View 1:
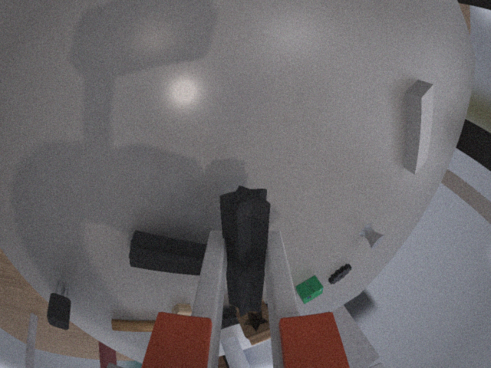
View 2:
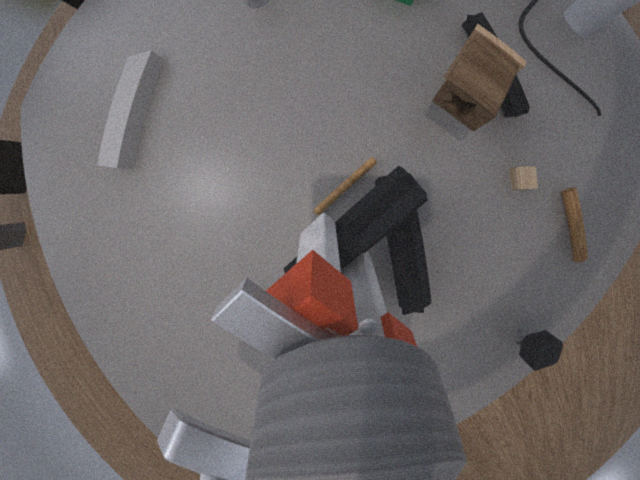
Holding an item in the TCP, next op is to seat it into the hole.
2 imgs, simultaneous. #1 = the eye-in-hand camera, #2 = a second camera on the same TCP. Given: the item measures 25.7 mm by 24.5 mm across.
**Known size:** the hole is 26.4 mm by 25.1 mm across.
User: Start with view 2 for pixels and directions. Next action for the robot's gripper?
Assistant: Swing the item's back end 15° right and 8° to the near side, pivoting on its tip. Twist it 20° counterclockwise, as seen from its back end. Then slide it straight in.
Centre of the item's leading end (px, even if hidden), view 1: (246, 304)
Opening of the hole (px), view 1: (255, 319)
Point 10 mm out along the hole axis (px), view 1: (253, 317)
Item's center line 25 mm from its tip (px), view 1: (246, 286)
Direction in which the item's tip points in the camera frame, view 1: [0.00, 0.92, 0.39]
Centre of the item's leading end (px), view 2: (415, 182)
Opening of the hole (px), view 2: (462, 107)
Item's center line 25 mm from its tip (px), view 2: (382, 211)
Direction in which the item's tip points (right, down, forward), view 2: [0.70, -0.62, -0.34]
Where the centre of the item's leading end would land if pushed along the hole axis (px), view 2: (461, 107)
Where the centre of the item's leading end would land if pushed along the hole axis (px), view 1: (255, 319)
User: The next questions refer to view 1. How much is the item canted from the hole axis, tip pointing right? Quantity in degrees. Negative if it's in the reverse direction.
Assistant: -9
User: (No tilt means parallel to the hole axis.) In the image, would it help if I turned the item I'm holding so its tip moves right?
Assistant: Yes
